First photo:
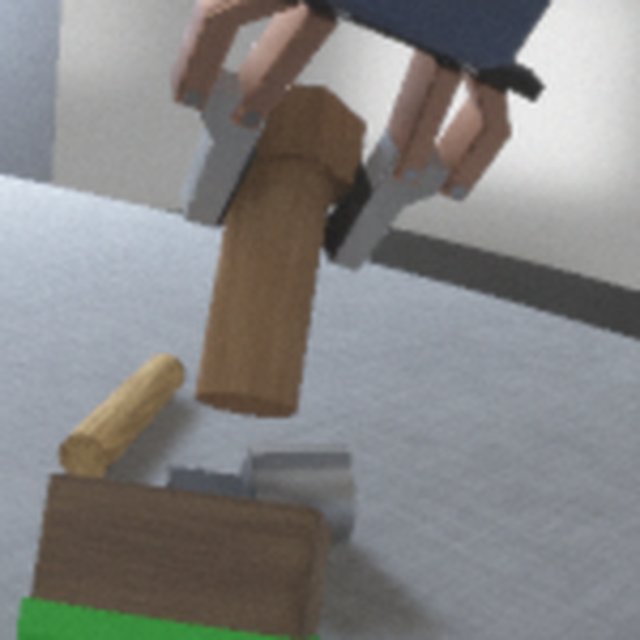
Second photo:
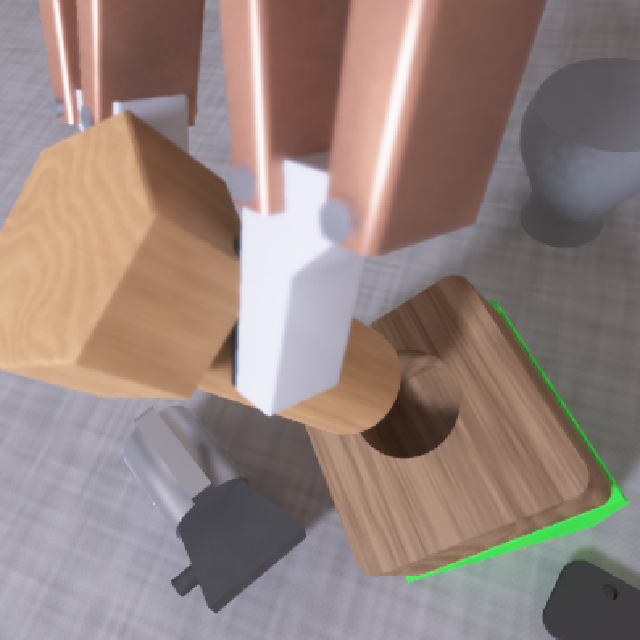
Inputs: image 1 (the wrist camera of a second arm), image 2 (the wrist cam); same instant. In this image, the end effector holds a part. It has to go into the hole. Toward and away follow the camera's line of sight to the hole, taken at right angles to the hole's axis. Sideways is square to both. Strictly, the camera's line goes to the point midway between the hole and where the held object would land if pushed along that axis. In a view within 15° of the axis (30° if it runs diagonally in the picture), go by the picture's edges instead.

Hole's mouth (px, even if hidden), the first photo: (223, 507)
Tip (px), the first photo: (245, 405)
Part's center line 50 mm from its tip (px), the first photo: (274, 226)
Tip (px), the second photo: (347, 379)
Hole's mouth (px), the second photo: (403, 402)
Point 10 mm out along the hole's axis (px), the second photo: (387, 394)
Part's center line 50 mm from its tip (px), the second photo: (215, 317)
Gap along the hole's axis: 27.1 mm
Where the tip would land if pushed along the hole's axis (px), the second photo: (395, 402)
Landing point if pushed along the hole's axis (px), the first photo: (230, 509)

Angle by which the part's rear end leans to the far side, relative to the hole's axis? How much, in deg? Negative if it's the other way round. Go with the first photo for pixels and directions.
0

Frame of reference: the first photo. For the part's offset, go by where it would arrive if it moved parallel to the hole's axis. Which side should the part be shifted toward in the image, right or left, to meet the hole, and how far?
Left, 1.6 mm

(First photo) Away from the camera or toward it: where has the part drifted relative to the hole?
Away from it

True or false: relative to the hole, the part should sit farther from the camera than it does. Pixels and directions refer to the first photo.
False

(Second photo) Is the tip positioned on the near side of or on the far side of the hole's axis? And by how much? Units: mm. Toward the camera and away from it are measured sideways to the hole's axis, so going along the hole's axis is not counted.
Far side, 2.2 mm

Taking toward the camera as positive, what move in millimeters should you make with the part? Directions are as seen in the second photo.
2.2 mm
